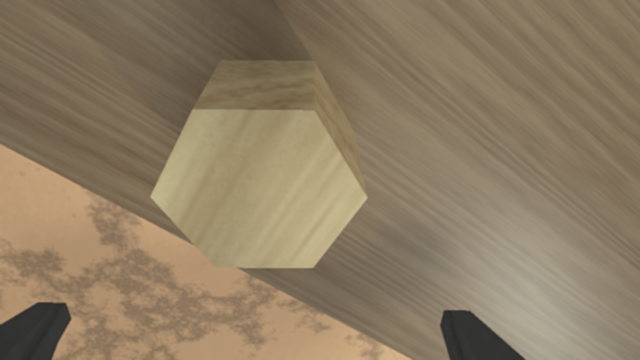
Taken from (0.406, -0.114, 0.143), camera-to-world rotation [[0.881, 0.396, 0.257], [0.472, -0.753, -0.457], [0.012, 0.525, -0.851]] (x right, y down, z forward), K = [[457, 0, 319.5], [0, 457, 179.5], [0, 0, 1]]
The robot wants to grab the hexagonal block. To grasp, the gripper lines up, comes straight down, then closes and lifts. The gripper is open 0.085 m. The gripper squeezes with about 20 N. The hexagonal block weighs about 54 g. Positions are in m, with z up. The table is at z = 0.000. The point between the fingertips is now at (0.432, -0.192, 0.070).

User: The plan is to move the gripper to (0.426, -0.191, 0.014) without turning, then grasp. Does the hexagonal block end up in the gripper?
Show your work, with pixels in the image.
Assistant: Open fingertips: (130, 169) and (389, 176)
Their height above the table: 0.014 m
Way in: clear.
The fingers overlap it by 0.026 m from their tips.
Width at the pads: 0.056 m
Once gripped, the pads press on it about 5° from head-on.
Weight: about 54 g
Center of mass: (265, 161), 0.008 m horizontally from the middle of where it's gripped
The pads can hold that.
Answer: Yes.
